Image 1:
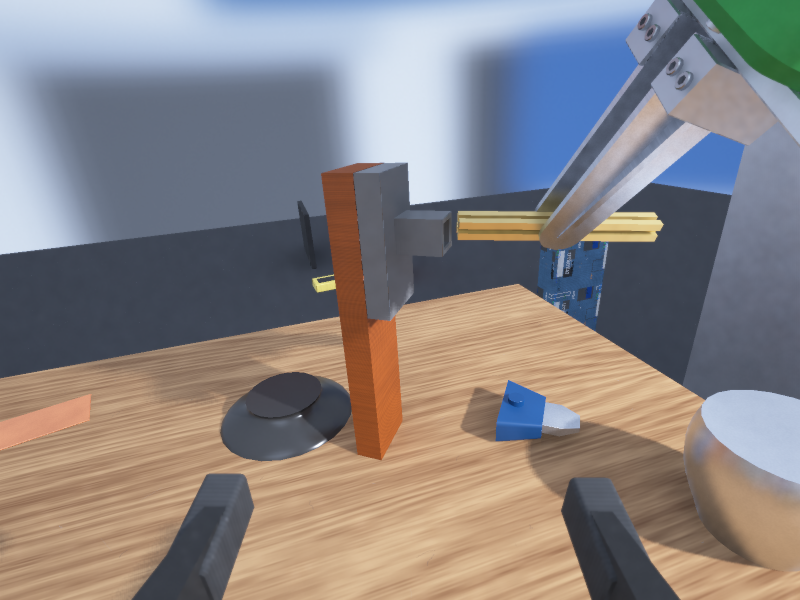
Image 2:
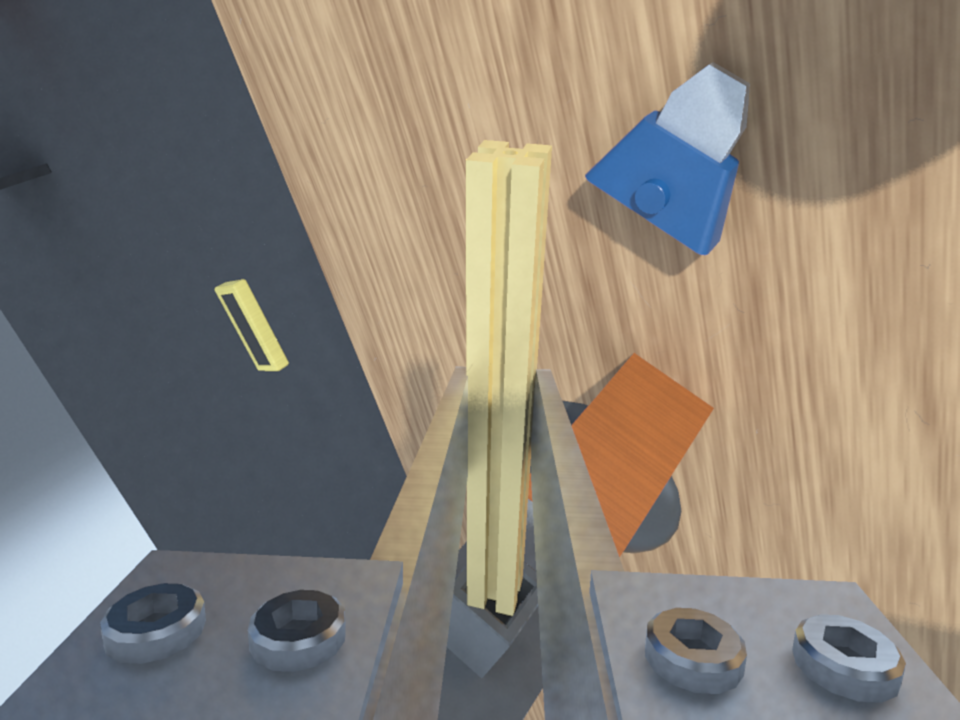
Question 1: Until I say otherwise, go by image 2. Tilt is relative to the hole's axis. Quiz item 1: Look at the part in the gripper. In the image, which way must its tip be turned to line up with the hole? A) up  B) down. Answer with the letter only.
A
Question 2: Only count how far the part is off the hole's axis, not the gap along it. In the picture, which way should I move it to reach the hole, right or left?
right
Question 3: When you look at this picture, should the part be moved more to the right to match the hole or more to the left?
right
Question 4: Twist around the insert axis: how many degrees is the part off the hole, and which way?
20°, counterclockwise
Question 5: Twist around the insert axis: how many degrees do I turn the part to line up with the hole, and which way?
20°, clockwise
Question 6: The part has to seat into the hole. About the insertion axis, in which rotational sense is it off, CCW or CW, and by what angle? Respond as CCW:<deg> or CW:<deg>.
CCW:20
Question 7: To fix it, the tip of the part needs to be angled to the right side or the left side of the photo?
It needs to be angled to the left side.
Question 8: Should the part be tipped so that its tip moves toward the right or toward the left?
Its tip should move toward the left.
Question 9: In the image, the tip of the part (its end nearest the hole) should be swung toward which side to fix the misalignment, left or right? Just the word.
left
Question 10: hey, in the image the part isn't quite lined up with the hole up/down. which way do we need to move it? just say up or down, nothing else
up
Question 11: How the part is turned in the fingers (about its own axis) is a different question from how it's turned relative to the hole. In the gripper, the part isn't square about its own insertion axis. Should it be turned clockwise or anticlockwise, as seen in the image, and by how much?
anticlockwise, 12°
